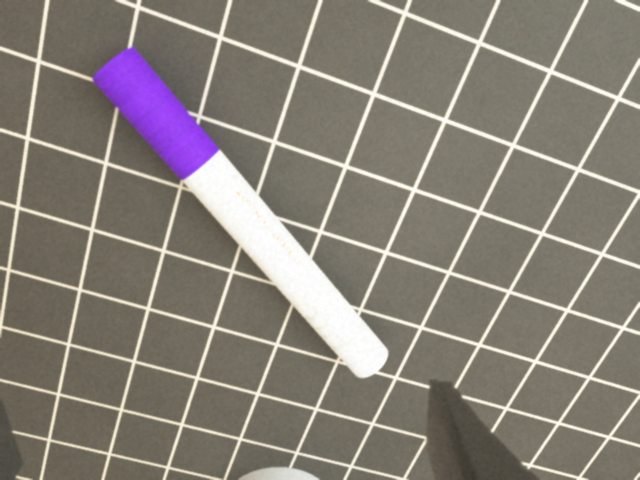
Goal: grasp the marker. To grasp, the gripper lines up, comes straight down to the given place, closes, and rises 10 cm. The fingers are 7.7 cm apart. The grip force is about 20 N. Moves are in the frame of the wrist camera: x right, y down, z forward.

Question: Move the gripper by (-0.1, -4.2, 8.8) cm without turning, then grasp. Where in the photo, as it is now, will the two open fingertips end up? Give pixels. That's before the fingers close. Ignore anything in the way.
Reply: (156, 221) and (375, 212)

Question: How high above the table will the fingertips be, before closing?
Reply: 0.6 cm

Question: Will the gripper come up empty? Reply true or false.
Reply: false
